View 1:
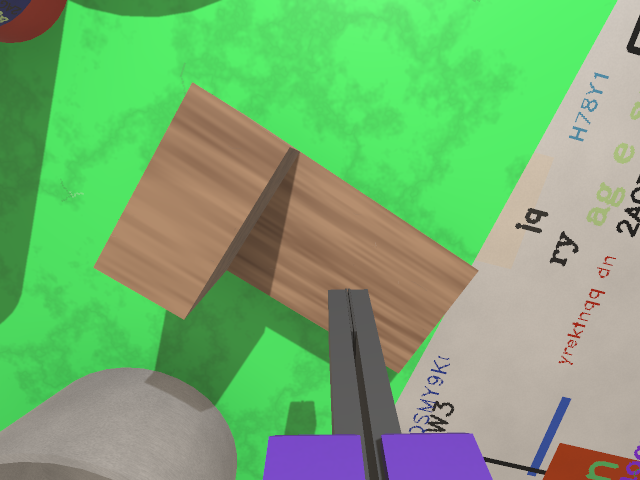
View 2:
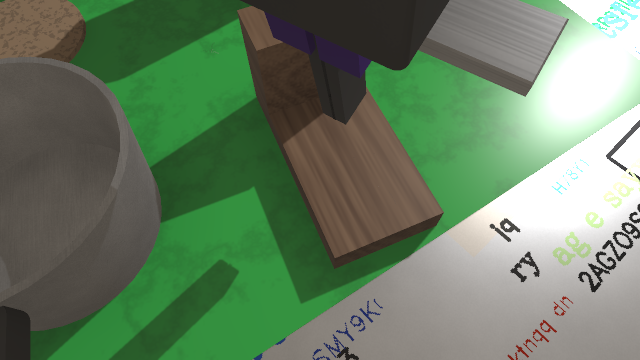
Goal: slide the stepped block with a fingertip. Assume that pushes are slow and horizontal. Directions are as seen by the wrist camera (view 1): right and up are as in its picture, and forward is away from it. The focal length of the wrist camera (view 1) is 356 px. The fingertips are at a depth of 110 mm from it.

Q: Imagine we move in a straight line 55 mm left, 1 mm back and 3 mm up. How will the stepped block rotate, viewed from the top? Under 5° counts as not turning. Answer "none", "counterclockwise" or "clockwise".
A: clockwise
